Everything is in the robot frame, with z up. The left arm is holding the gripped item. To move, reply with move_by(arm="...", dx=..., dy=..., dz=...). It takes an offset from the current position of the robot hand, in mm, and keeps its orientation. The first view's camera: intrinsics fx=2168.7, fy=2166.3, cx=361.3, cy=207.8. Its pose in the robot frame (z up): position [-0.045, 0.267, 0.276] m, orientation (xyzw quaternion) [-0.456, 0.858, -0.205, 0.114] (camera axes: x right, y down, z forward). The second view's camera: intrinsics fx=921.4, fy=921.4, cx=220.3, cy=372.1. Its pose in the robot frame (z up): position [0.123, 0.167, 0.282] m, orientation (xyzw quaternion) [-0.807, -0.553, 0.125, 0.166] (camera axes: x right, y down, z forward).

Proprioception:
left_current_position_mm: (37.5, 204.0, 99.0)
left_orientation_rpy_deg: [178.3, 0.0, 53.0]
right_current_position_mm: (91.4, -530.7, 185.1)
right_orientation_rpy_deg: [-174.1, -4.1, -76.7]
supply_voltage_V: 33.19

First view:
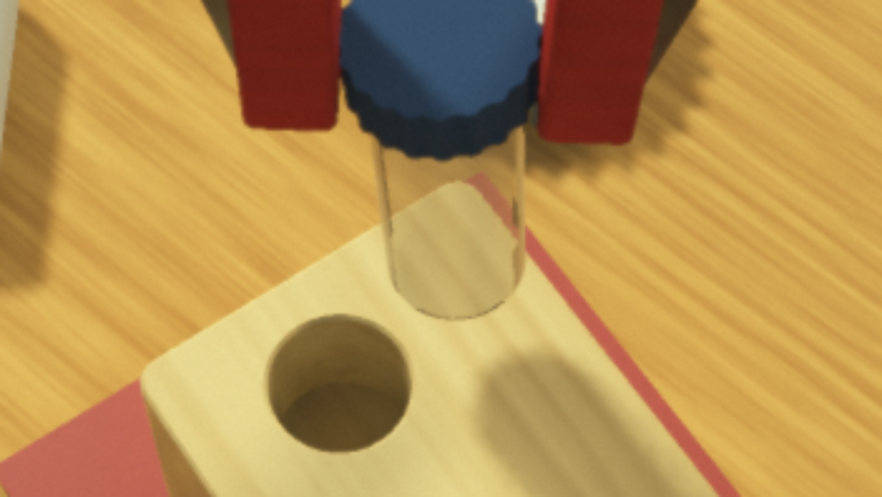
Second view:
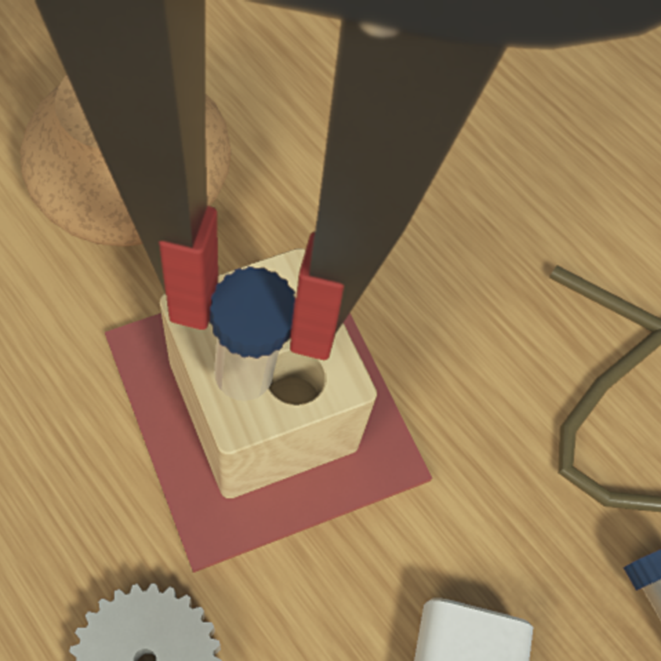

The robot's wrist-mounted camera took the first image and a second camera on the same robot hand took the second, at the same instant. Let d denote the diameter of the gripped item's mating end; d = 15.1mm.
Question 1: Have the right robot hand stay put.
move_by(arm="right", dx=0.0, dy=0.0, dz=0.0)
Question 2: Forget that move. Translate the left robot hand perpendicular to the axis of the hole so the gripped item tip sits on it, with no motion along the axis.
move_by(arm="left", dx=0.2, dy=15.4, dz=0.0)
